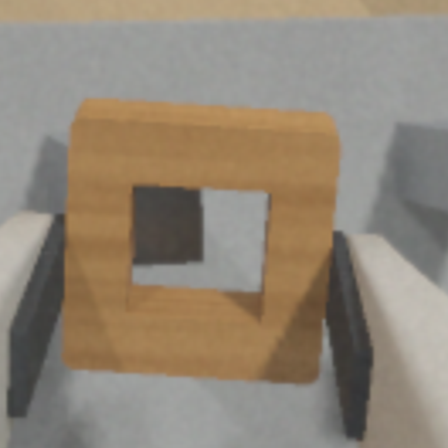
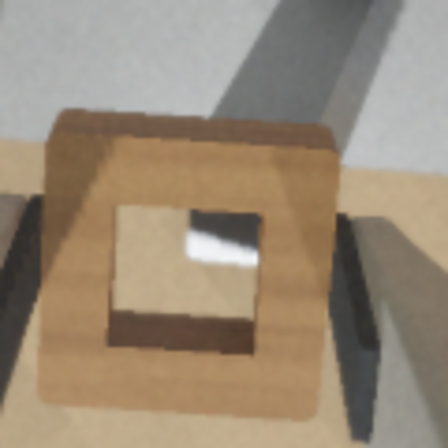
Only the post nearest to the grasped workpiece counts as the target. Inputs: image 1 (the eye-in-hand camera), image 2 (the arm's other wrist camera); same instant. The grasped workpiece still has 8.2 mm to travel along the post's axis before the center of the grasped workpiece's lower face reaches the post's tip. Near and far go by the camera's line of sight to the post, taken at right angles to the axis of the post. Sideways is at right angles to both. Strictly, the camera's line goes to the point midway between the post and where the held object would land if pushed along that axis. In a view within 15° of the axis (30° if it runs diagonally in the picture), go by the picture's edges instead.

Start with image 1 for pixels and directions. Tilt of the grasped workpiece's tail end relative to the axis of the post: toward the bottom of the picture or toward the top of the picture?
Down
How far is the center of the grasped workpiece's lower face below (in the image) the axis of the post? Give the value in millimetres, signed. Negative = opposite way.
0.3
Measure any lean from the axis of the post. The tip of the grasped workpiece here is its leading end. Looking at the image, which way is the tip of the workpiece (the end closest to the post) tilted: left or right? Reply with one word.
right
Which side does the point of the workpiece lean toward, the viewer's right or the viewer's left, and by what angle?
The viewer's right, 13°
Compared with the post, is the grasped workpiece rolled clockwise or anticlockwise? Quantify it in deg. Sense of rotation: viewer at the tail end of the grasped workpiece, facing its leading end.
4° clockwise
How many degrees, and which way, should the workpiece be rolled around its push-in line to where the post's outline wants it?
4° counterclockwise.
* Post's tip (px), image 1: (151, 214)
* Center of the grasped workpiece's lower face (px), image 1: (199, 226)
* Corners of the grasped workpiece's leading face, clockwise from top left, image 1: (79, 96), (335, 112), (313, 350), (71, 334)
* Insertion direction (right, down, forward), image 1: [-0.19, -0.15, 0.97]
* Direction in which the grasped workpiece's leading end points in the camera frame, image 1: [0.03, -0.32, 0.95]
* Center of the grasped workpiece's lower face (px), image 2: (187, 247)
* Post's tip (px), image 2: (243, 212)
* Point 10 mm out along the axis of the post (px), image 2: (217, 265)
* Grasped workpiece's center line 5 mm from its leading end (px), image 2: (185, 267)
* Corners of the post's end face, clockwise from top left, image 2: (186, 155), (300, 165), (299, 268), (189, 257)
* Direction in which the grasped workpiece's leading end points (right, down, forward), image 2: [0.03, -0.32, 0.95]
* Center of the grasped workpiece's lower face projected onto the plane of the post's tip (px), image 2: (209, 205)
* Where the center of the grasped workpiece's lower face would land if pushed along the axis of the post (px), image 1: (182, 216)
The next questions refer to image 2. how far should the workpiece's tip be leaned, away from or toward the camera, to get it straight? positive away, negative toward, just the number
-14°
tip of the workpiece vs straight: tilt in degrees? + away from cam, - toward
+14°
